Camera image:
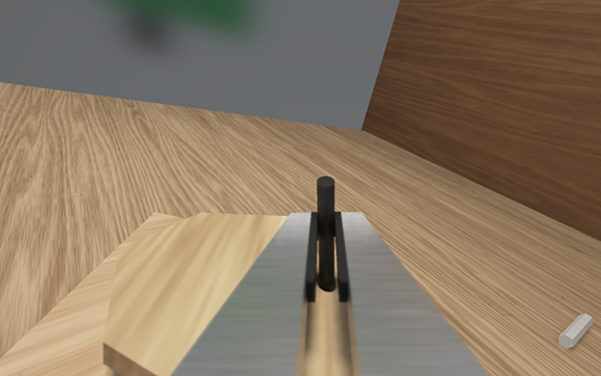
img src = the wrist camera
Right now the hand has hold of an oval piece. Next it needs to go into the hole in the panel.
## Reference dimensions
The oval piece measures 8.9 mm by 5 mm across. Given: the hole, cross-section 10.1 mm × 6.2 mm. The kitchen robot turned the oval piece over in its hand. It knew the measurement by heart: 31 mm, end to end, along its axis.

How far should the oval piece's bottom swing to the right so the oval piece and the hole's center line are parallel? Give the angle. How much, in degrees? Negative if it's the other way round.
-15

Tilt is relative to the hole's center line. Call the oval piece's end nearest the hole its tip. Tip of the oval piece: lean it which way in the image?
Left

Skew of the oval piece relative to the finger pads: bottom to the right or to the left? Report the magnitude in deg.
0°

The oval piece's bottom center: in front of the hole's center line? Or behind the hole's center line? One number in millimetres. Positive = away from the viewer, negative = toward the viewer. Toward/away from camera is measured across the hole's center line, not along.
2

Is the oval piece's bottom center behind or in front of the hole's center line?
behind

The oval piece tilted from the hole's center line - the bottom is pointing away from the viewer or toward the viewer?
away

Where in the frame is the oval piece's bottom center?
(326, 274)

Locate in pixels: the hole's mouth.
(326, 281)

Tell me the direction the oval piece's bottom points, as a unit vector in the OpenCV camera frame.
[0.02, 0.91, 0.42]

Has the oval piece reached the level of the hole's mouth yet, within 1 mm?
yes

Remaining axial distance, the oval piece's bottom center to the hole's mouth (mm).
1 mm

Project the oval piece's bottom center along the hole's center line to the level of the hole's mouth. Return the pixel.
(326, 276)
